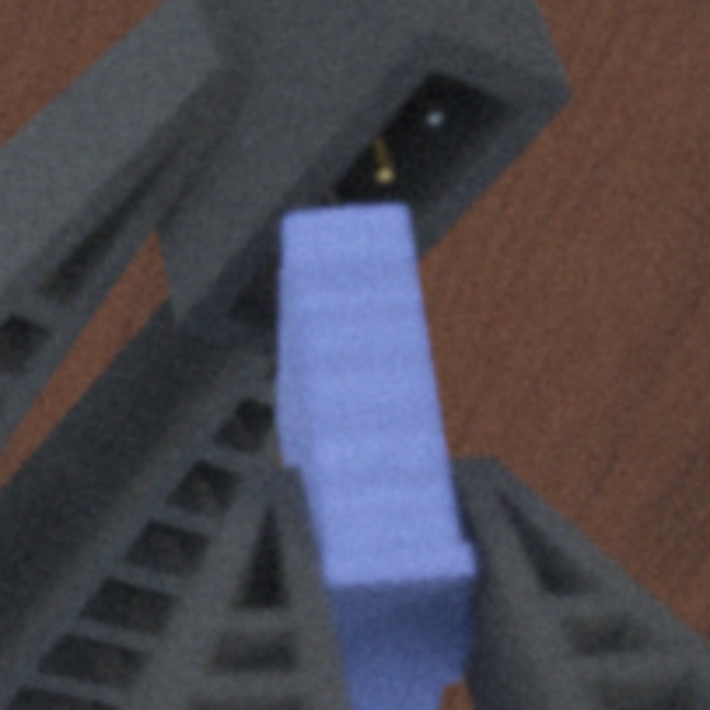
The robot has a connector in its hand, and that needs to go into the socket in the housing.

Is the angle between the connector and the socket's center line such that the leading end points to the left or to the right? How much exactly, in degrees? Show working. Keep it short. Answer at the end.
Leading end at (336, 317)
20 mm back along its center line: (369, 556)
If it were straight, that would be at (398, 537)
The difference has a component of 33.6 px to the left
At about 14.38 px/mm, that's 33.6 / 14.38 = 2.3 mm
Its rear end leans asin(2.3 / 20) = 7° that way, so its leading end points to the right
Answer: right, 7 degrees

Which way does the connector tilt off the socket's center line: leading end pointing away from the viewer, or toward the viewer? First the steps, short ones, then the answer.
If it were straight, the connector would be seen about 52° from end-on
It's seen about 57° from end-on
Its rear end leans 57 - 52 = 5° away from the viewer, so its leading end points toward the viewer
Answer: toward

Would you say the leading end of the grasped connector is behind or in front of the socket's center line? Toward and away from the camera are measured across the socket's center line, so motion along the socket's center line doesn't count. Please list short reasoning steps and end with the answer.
Leading end at (336, 317), socket at (365, 217)
Gap along the axis ≈ 5.4 mm
Pushed straight in, it lands at (321, 264)
Its miss has a component of 32.2 px away from the viewer
Scale that way ≈ 8.77 px/mm
Offset = 32.2 / 8.77 = 3.7 mm
Answer: behind

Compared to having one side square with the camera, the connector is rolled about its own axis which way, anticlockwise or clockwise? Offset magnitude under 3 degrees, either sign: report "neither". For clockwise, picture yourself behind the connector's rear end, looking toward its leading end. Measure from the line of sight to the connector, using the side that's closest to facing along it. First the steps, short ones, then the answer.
Across its leading end, its midline runs from (280, 321) to (392, 313)
Square to the camera, that would run from (280, 325) to (392, 309)
So it's rolled about 7° clockwise
Answer: clockwise

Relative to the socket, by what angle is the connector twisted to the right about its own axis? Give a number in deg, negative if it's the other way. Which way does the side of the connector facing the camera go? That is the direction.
-34

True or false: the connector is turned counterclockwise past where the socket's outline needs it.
True

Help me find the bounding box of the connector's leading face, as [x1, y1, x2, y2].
[277, 201, 407, 414]

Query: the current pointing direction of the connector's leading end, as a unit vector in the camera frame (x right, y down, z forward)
[-0.10, -0.90, 0.43]

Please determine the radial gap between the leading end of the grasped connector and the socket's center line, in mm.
5.6 mm
